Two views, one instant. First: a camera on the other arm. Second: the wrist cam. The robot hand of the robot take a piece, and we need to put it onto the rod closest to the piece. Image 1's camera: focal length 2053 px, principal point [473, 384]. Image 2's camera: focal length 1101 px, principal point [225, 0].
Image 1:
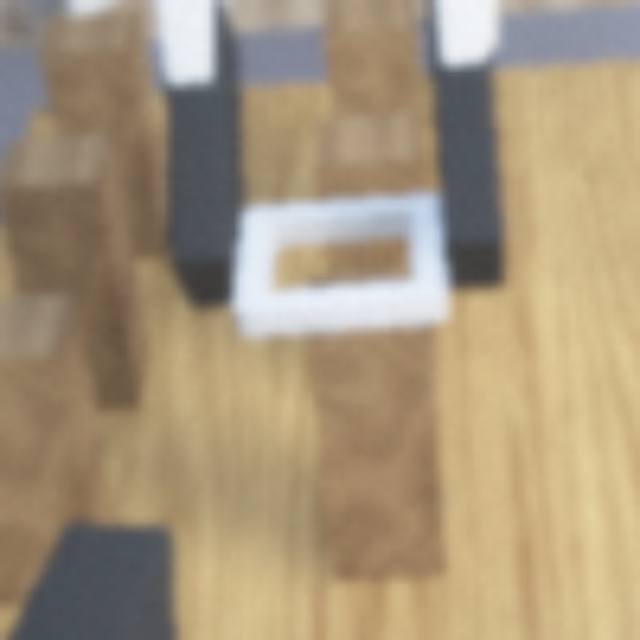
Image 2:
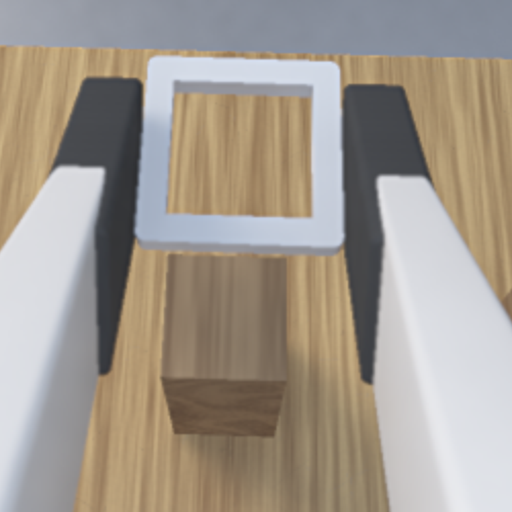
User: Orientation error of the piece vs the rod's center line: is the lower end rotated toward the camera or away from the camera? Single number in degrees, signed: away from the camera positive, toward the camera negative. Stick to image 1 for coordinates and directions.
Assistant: 0.3
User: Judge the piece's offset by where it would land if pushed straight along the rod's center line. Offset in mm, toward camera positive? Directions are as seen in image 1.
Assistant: 18 mm
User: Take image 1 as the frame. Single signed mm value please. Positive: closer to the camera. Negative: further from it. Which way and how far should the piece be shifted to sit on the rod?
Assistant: -18
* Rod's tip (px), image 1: [366, 301]
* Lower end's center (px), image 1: [343, 276]
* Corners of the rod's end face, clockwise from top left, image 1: [308, 275], [425, 267], [427, 329], [305, 337]
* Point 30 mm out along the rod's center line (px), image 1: [348, 120]
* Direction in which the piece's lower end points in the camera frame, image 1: [0.07, 0.83, 0.56]
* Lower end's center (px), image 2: [241, 158]
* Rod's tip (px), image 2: [225, 315]
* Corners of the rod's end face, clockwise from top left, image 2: [167, 254], [286, 257], [286, 381], [160, 377]
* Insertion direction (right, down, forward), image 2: [0.00, 0.51, 0.86]
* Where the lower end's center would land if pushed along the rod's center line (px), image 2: [240, 197]
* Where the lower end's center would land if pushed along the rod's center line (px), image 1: [353, 368]
